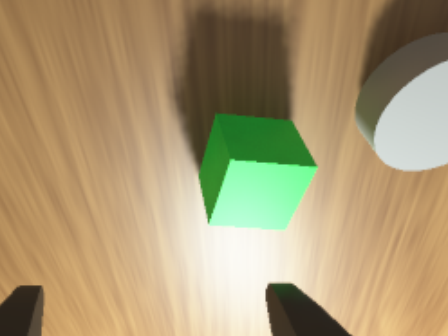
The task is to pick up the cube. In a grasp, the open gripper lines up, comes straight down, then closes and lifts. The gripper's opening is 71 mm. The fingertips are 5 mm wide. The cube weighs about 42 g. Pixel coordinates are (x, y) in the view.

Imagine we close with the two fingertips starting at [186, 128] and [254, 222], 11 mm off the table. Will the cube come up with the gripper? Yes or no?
No
